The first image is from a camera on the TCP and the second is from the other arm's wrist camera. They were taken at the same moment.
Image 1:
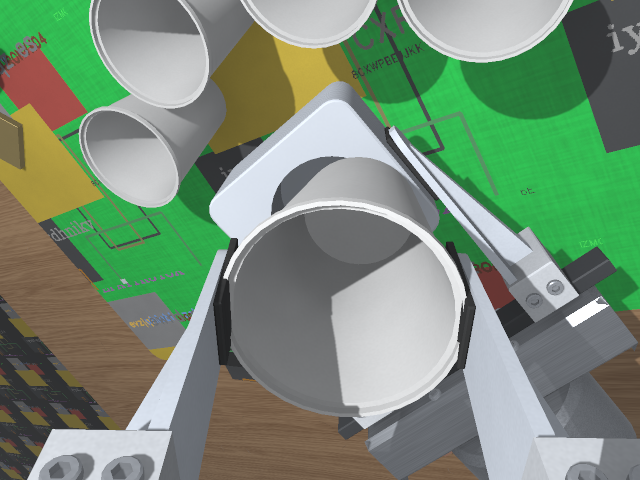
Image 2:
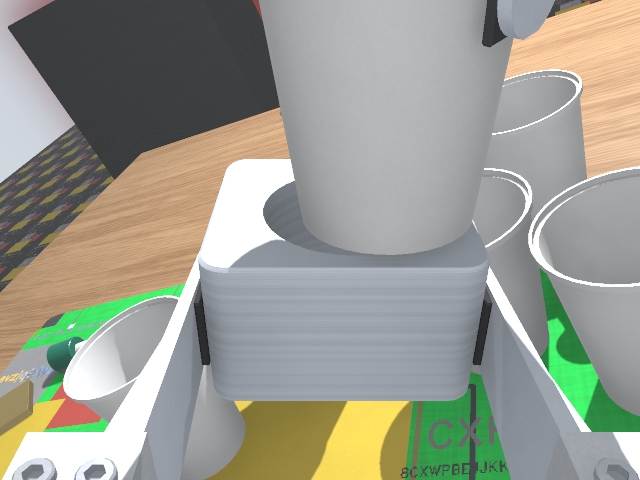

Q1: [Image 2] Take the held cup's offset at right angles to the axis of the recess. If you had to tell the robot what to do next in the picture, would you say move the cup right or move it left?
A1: I'd say move it left.

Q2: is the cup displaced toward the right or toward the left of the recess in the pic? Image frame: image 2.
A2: toward the right
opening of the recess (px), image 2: [350, 208]
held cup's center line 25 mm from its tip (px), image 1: [353, 245]
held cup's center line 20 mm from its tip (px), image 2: [386, 122]

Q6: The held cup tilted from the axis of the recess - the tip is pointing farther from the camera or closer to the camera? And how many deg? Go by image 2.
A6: 2° closer
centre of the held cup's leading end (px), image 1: [359, 213]
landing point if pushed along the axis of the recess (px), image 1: [359, 212]
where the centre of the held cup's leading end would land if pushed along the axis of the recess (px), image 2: [385, 217]
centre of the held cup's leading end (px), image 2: [386, 212]
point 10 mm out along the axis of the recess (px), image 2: [352, 167]

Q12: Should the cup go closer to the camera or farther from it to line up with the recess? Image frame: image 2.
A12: Farther

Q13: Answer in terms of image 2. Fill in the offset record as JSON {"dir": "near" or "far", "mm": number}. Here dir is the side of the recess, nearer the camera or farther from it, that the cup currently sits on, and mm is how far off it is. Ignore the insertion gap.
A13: {"dir": "near", "mm": 3.5}
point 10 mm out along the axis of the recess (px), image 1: [331, 228]
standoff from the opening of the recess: 1.2 mm
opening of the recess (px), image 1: [332, 216]

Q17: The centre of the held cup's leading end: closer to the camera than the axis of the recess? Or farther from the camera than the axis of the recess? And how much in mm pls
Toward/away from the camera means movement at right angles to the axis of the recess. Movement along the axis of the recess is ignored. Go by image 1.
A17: 2.0 mm closer

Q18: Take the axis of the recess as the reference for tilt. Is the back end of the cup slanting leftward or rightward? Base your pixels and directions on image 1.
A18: It slants leftward.

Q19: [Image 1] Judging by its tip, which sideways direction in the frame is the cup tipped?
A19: Right
